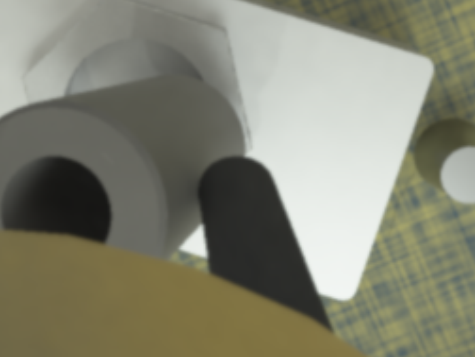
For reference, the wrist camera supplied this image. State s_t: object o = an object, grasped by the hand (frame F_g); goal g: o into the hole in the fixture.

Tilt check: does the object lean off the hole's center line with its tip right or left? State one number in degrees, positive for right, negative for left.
+9
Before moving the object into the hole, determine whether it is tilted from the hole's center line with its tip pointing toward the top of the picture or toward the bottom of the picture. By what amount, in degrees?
Down, 6°
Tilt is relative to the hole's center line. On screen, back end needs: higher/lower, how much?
Lower, 6°
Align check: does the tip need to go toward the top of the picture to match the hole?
Yes
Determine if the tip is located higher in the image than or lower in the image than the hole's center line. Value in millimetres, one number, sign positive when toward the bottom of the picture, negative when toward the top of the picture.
+5
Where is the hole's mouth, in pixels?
(136, 112)
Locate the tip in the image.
(173, 147)
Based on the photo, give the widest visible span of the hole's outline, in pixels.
150 px
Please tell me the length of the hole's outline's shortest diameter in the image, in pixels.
146 px
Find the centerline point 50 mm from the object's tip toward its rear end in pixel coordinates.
(115, 180)
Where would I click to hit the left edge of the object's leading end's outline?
(103, 144)
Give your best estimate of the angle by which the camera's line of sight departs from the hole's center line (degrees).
12°
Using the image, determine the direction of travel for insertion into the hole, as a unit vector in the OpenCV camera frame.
[0.07, -0.16, 0.98]
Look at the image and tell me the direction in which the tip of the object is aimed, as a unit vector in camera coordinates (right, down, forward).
[0.23, -0.05, 0.97]
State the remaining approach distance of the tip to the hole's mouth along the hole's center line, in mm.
Can't tell exactly from nearly end-on: roughly 0 to 22 mm. A look from the side would help.
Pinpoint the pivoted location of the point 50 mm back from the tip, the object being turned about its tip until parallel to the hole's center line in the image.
(159, 211)
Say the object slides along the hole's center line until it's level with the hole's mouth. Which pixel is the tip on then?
(175, 135)
